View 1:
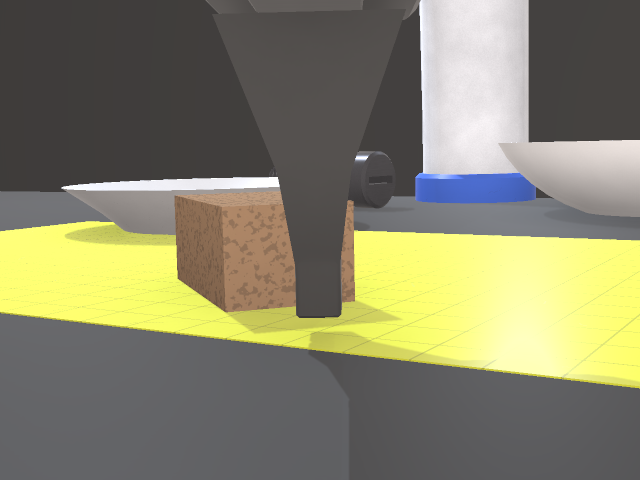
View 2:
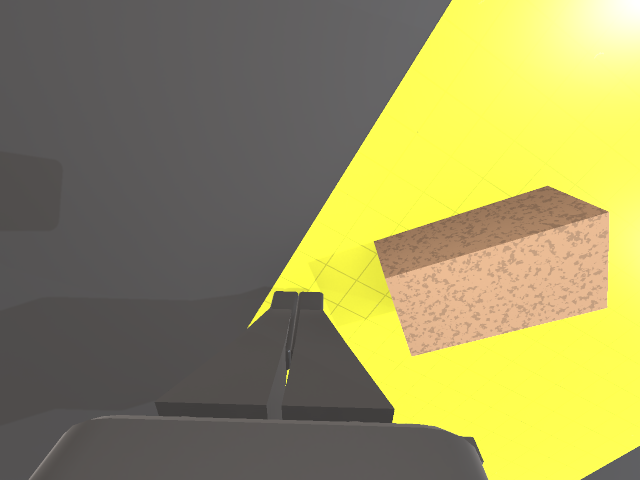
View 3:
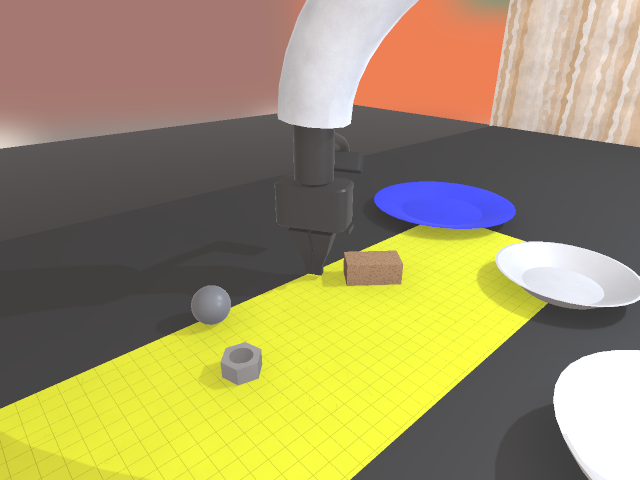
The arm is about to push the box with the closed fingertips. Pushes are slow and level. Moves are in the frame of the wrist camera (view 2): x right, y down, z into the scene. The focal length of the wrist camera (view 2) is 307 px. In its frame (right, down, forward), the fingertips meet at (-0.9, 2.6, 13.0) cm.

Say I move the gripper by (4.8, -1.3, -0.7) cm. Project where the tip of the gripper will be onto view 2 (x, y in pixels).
(419, 271)

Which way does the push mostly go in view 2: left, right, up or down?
right

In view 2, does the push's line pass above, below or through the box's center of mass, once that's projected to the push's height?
Through it

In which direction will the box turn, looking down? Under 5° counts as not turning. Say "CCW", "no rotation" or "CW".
no rotation

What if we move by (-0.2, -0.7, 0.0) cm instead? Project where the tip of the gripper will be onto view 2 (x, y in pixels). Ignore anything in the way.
(292, 283)
